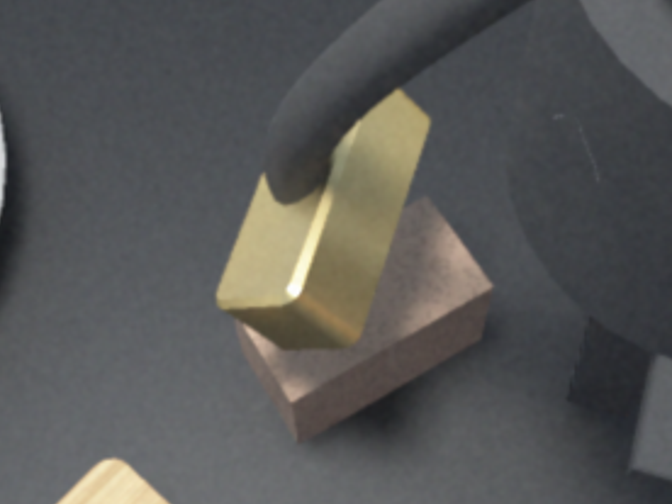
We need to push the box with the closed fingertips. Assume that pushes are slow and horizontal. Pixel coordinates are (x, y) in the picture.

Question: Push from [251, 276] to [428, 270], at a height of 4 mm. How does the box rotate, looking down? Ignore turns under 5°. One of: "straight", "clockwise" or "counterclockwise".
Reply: clockwise

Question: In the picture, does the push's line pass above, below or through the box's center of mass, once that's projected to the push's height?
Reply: Above it

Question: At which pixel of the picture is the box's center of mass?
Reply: [362, 321]

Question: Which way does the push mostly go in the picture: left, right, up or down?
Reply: right
